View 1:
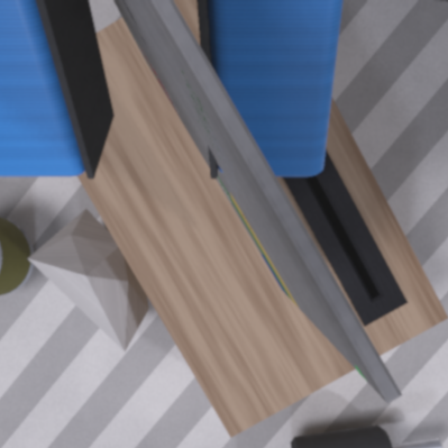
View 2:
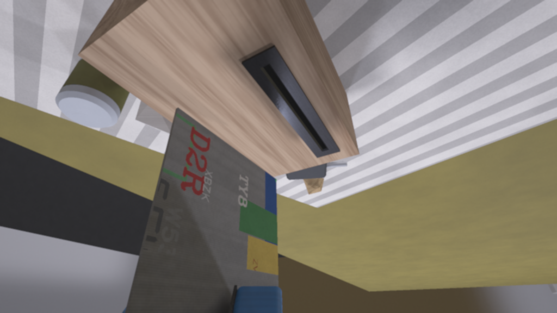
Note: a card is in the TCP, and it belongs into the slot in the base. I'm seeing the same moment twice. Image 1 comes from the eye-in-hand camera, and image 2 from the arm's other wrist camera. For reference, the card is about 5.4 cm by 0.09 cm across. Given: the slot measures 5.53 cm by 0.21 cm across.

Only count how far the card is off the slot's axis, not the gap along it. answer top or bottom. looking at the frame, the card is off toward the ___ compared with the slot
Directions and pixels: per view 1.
top
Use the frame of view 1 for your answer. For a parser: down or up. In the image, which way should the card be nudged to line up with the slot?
down
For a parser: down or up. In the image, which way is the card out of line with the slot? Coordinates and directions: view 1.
up
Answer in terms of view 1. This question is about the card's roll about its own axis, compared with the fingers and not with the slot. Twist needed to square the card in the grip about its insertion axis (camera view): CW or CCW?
CW
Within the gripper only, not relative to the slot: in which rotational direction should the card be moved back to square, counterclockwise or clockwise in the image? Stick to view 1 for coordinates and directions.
Clockwise
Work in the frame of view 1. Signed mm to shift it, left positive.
-24.3 mm
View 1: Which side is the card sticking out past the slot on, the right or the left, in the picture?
left
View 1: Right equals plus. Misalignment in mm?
-24.3 mm
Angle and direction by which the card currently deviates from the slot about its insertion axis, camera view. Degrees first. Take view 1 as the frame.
1.6° counterclockwise
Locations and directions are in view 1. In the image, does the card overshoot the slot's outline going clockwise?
No.
